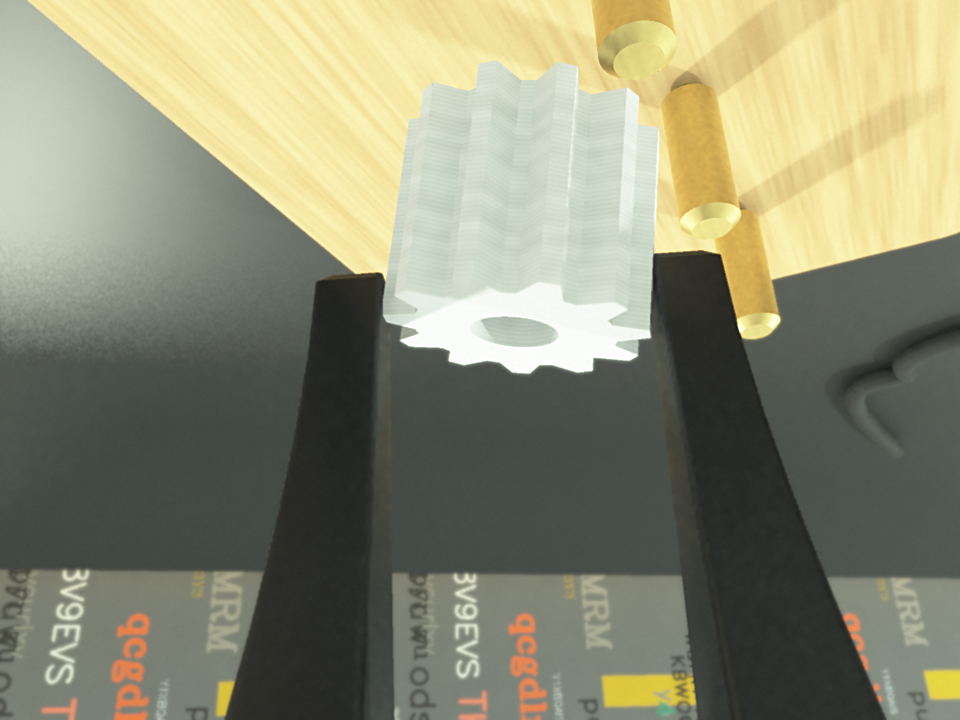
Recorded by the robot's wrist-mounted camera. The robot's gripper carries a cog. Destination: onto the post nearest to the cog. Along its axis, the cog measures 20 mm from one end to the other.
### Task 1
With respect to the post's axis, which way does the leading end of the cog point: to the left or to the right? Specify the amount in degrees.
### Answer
right, 9 degrees
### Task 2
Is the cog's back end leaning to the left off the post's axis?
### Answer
yes
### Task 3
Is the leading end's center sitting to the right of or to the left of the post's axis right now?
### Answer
left
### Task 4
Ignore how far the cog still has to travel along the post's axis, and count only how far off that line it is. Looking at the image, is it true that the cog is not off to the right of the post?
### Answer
Yes
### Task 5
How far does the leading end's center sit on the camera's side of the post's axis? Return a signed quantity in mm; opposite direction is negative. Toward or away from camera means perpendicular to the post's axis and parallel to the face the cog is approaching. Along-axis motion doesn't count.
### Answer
-0.6
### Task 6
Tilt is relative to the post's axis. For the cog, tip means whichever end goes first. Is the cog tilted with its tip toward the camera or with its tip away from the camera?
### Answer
It's tilted 6° with its tip toward the camera.
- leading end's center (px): (532, 138)
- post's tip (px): (638, 61)
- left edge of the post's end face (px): (613, 65)
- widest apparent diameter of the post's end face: 52 px
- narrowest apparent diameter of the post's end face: 36 px
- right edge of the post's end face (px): (664, 57)
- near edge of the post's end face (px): (638, 42)
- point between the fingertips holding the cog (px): (516, 275)
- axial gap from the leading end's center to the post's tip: 6.9 mm
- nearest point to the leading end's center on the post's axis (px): (647, 116)
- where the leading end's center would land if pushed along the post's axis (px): (528, 83)
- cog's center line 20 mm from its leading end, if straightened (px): (546, 319)
